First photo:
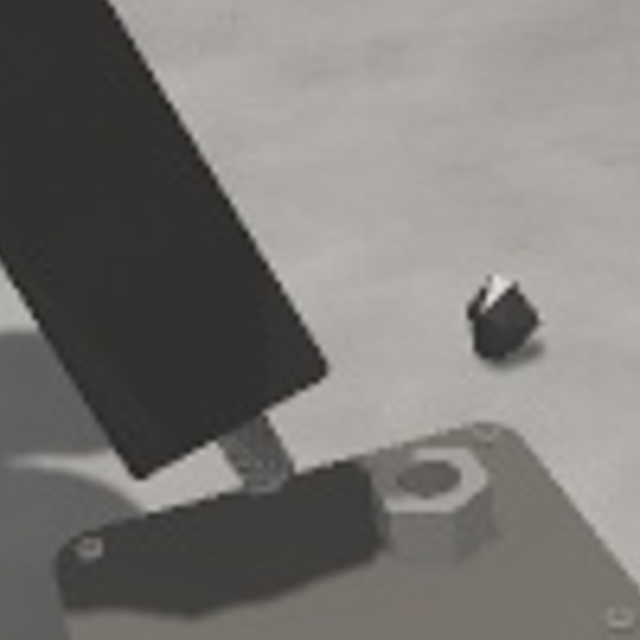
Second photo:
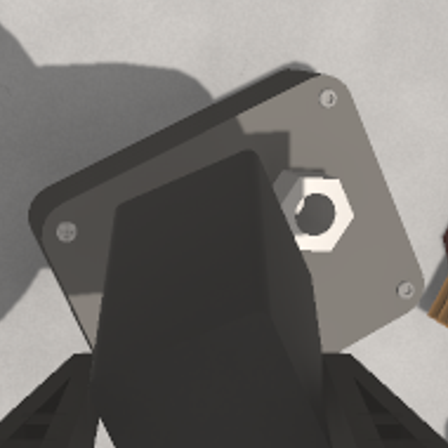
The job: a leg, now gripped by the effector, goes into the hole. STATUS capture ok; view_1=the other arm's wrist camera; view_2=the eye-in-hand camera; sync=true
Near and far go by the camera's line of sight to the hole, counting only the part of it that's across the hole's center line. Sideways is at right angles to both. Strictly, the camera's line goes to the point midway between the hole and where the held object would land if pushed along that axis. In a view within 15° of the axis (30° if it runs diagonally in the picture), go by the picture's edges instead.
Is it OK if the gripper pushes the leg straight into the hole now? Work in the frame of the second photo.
Not yet. Tilt the leg's tail end 11.1° up in the image and 13.6° farther from the camera, pivoting on its tip. Move the leg 11.9 mm up in the image and 19.2 mm farther from the camera. Then push it straight in.
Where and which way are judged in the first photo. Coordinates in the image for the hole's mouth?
[429, 478]
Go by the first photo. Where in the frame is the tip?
[270, 477]
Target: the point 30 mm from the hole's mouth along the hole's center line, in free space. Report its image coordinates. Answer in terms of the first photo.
[408, 291]
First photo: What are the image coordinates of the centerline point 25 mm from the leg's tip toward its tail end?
[185, 337]
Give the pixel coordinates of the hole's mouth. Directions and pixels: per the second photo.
[315, 214]
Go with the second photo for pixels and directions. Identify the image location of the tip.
[213, 222]
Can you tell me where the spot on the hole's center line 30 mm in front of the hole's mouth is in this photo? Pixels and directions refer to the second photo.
[378, 246]
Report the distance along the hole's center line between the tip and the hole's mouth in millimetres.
1.2 mm
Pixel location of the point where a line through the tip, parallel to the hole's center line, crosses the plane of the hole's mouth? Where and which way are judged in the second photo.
[211, 221]
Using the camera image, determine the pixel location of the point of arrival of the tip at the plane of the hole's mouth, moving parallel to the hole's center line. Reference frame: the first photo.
[272, 484]
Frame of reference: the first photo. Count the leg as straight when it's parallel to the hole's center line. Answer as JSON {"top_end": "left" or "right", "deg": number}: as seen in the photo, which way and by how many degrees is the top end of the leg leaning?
{"top_end": "left", "deg": 17.4}
